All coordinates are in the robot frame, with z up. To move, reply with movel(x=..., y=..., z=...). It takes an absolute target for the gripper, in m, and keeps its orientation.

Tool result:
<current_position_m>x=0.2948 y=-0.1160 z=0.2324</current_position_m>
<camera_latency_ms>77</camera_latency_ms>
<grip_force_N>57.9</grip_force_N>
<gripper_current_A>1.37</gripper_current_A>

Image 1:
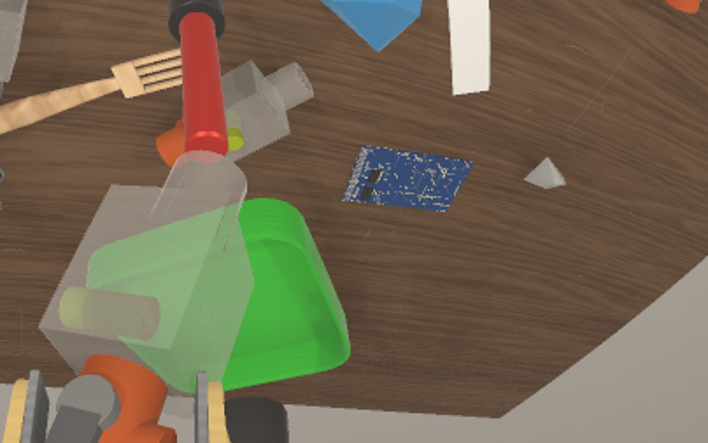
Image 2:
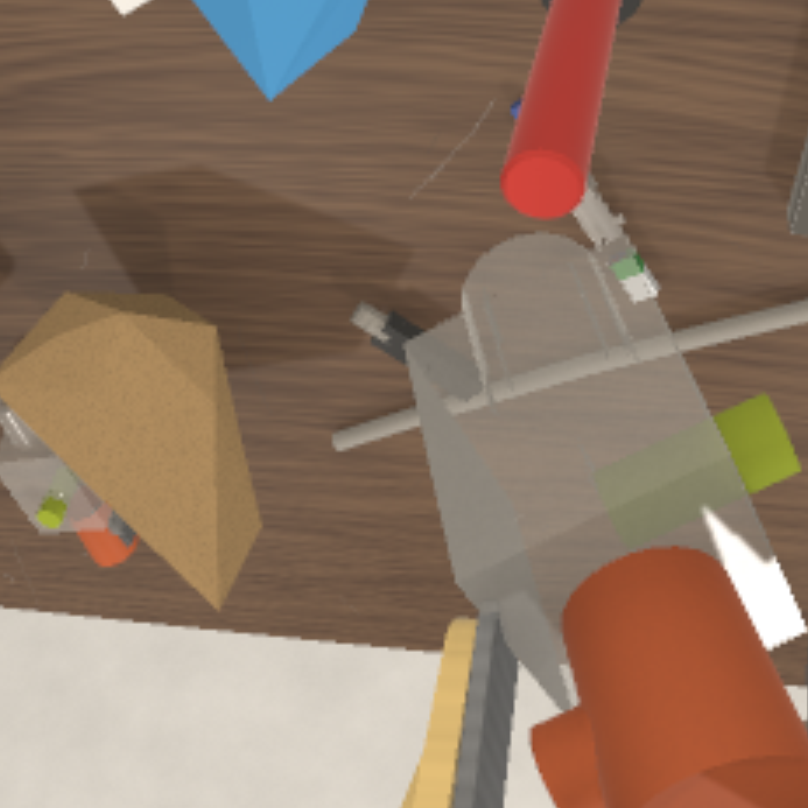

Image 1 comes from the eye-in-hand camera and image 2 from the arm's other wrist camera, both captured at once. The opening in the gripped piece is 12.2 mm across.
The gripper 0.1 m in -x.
movel(x=0.1948, y=-0.1160, z=0.2324)
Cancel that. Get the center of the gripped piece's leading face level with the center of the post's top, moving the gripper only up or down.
movel(x=0.2948, y=-0.1160, z=0.2168)
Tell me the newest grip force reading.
57.9 N
